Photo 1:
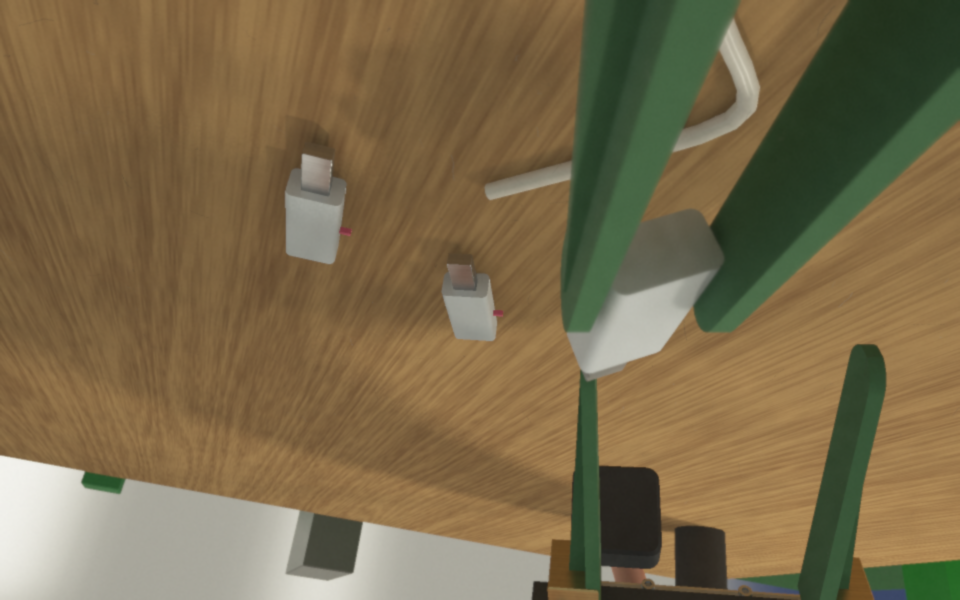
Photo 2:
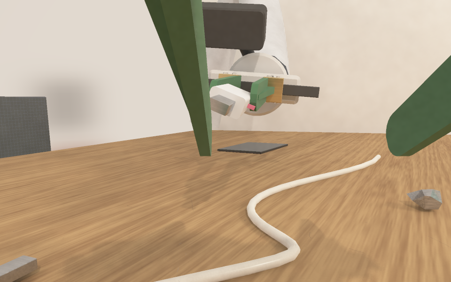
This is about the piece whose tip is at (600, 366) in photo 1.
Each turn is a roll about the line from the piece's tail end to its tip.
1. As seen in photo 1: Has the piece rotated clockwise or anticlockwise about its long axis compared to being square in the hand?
anticlockwise
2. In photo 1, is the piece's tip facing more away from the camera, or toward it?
away
